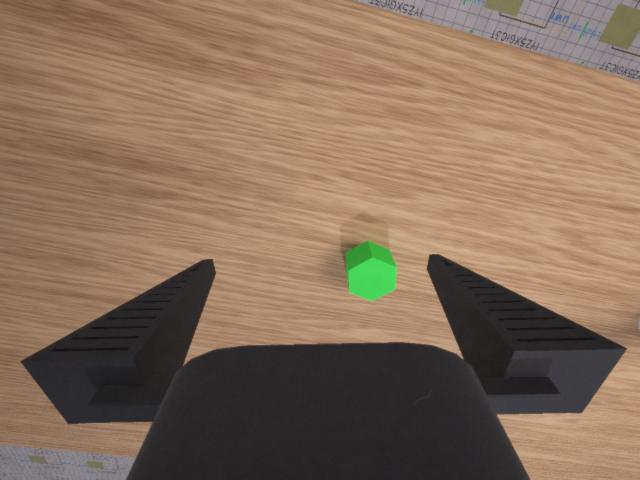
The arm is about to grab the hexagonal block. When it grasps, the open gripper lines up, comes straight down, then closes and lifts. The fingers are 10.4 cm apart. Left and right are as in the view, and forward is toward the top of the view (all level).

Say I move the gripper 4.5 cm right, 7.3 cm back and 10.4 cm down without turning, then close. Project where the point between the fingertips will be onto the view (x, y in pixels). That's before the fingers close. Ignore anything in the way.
(368, 266)

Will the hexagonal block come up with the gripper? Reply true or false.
true
